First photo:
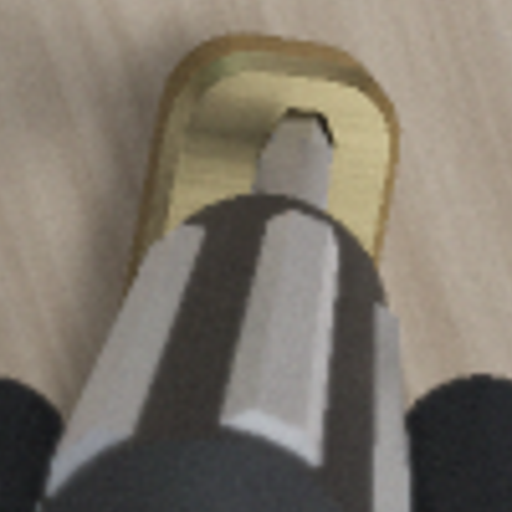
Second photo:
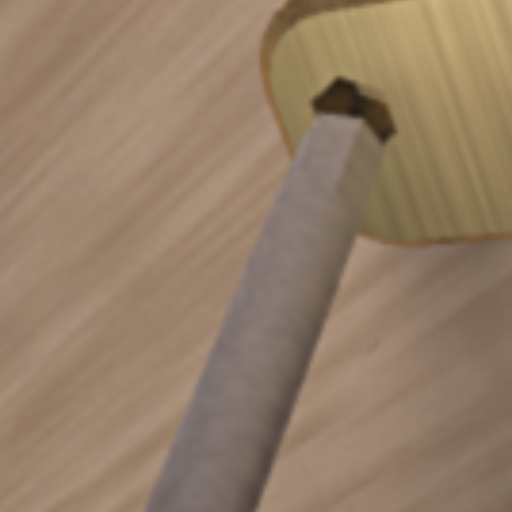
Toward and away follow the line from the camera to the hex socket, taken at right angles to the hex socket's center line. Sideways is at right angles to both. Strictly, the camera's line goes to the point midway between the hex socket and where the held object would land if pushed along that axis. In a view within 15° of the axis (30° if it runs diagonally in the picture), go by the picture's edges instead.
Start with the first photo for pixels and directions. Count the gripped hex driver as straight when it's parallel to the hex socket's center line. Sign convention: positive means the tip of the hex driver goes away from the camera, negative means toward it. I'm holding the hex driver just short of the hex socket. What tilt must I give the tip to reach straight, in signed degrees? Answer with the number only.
-10
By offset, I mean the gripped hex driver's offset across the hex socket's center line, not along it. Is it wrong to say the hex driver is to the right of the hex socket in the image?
Yes
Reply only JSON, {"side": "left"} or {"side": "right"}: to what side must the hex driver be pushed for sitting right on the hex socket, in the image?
{"side": "right"}
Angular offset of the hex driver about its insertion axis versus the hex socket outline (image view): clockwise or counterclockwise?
counterclockwise
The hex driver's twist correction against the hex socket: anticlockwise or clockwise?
The twist correction is clockwise.
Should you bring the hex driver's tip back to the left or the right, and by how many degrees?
The left, 10°
